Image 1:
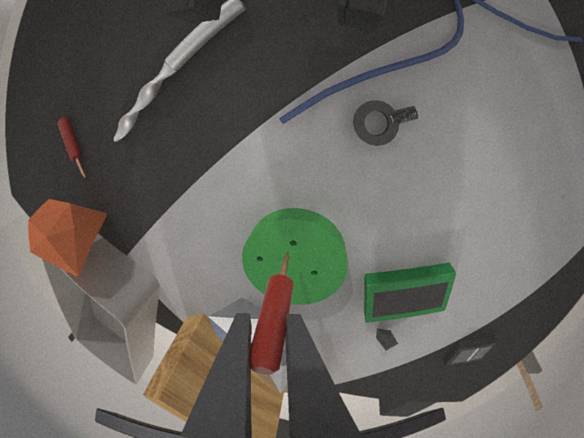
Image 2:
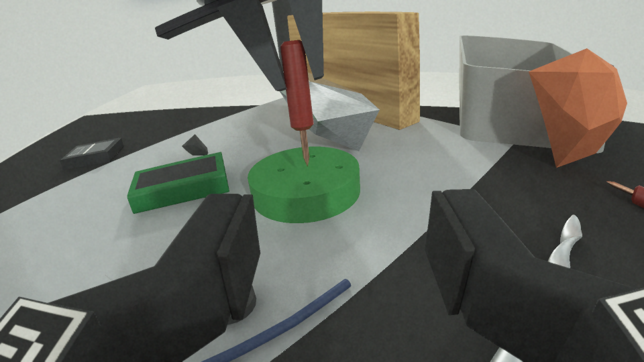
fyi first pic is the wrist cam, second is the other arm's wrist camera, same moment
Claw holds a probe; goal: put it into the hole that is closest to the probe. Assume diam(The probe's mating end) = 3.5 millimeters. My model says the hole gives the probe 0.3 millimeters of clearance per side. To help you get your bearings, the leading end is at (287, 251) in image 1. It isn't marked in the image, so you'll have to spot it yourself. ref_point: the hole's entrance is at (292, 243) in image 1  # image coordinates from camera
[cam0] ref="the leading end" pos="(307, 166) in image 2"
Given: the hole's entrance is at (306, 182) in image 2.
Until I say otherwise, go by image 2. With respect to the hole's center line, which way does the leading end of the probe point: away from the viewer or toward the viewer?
toward
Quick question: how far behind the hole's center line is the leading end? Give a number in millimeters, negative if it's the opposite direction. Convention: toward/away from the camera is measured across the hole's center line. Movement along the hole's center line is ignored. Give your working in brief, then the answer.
Image 2: leading end at (307, 166), hole at (306, 182)
Image 1: leading end at (287, 251), hole at (292, 243)
Let g be the gap along the axis, d the offset away from image 2's camera, and s the offset to the right in image 2
s ≈ 1.4 mm
In image 2 it looks 8.6 mm out along the axis: 0.88 g + 0.47 d = 8.6
In image 1 it looks 5.0 mm out along the axis: 0.53 g + 0.84 d + 0.13 s = 5.0
Solving: g = 10.1 mm, d = -0.6 mm
So: -0.6
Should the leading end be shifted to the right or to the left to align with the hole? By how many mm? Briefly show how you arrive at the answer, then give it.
Leading end at (307, 166), hole at (306, 182)
Gap along the axis ≈ 10.2 mm
Pushed straight in, it lands at (309, 182)
Its miss has a component of 2.6 px to the right
Scale that way ≈ 1.82 px/mm
Offset = 2.6 / 1.82 = 1.4 mm
So: left, 1.4 mm
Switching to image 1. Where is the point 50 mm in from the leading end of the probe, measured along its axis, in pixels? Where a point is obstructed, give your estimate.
(270, 333)
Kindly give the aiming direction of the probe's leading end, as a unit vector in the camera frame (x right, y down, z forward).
[0.13, -0.55, 0.83]
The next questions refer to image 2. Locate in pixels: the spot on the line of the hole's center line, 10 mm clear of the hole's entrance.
(304, 166)
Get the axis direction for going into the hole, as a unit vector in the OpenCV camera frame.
[0.08, 0.88, 0.47]
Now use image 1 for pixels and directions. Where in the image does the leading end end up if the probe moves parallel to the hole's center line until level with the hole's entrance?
(290, 242)
